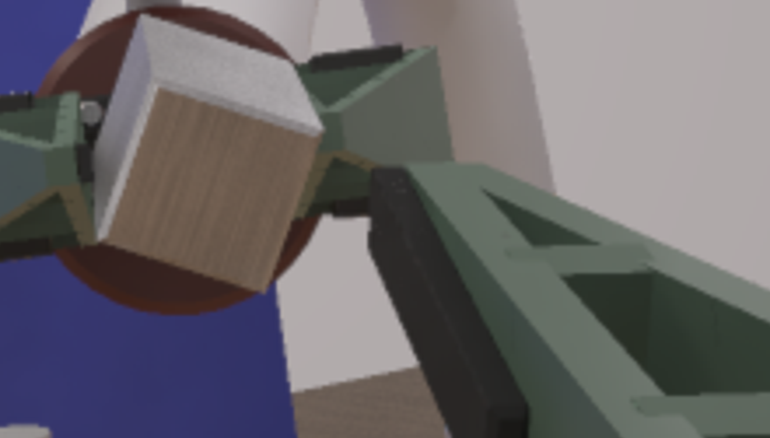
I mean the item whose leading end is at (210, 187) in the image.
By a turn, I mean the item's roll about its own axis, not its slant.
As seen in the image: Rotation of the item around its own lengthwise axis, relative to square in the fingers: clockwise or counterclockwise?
Clockwise
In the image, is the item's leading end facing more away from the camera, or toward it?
Toward
